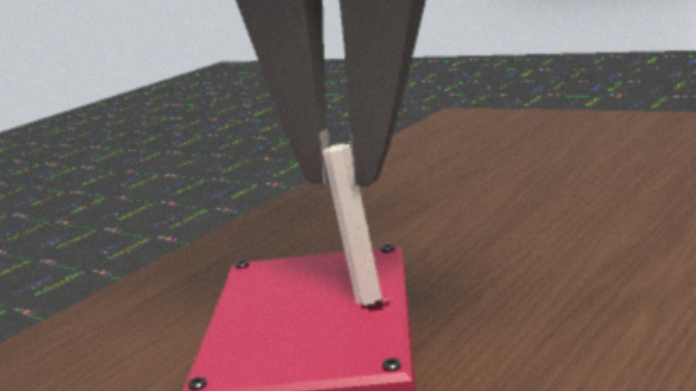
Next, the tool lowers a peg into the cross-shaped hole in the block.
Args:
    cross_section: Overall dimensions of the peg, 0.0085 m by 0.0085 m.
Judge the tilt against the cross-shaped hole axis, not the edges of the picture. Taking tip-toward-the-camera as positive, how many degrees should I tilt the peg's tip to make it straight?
-3 degrees
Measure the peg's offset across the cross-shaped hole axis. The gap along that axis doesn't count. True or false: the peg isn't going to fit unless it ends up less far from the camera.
True
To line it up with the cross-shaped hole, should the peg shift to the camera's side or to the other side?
the camera's side
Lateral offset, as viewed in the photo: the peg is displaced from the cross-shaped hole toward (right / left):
Left
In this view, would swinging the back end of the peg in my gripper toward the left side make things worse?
Yes
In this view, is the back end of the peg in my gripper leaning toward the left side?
Yes
